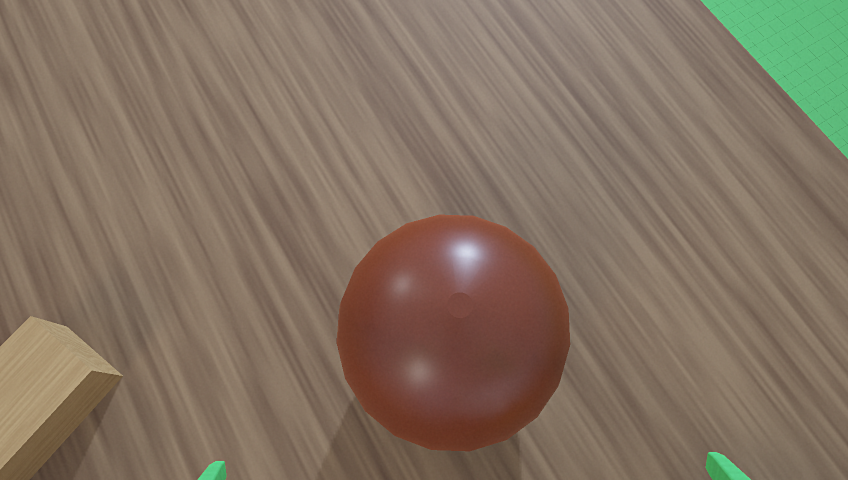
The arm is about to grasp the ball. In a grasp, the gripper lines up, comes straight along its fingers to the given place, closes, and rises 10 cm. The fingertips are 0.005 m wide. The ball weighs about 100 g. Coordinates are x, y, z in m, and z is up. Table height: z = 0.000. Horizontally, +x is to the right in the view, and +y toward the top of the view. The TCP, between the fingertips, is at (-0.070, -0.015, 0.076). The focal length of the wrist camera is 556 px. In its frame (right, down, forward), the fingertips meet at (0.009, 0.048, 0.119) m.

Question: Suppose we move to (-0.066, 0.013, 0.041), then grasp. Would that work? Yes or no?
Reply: Yes

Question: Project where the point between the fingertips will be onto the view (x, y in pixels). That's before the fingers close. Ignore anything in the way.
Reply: (468, 353)

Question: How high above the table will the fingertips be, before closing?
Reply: 0.041 m

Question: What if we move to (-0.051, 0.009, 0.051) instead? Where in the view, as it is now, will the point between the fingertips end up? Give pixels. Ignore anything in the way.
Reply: (528, 365)

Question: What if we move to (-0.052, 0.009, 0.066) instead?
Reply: (534, 359)

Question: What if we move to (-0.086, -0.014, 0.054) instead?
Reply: (394, 455)

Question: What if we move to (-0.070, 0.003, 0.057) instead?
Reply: (459, 385)

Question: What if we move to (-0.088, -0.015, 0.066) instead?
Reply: (384, 462)

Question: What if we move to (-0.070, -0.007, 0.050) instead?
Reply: (458, 425)
